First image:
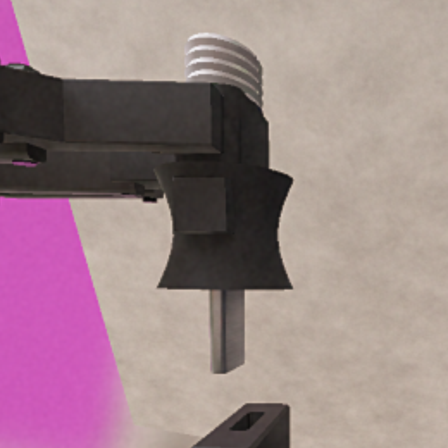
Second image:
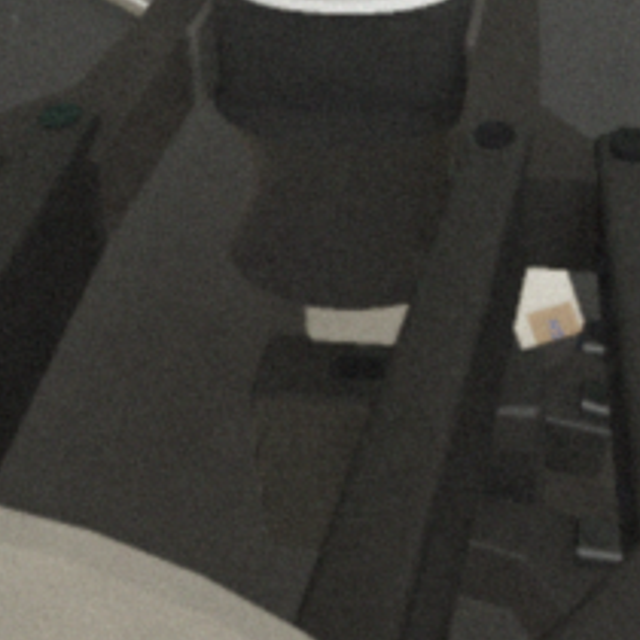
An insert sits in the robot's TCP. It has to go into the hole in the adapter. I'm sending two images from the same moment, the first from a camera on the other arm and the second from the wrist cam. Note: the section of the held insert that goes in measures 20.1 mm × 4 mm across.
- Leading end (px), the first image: (228, 368)
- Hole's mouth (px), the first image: (248, 420)
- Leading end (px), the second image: (369, 333)
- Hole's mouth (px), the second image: (390, 369)
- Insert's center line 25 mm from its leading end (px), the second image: (360, 204)
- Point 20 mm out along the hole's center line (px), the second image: (384, 274)
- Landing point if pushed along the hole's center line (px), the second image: (373, 395)
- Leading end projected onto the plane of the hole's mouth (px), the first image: (229, 418)

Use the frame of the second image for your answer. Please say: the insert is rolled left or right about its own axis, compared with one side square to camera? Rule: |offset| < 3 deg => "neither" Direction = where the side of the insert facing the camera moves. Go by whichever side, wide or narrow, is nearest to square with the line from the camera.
Left

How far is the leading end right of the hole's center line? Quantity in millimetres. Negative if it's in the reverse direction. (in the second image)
-3.1

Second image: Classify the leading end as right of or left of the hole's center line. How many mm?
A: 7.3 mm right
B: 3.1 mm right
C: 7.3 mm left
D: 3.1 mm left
D

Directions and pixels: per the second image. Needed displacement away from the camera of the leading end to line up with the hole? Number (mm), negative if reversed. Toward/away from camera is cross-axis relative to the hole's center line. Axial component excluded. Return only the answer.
4.7

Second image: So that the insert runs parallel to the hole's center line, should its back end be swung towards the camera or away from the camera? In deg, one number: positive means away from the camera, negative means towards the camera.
0
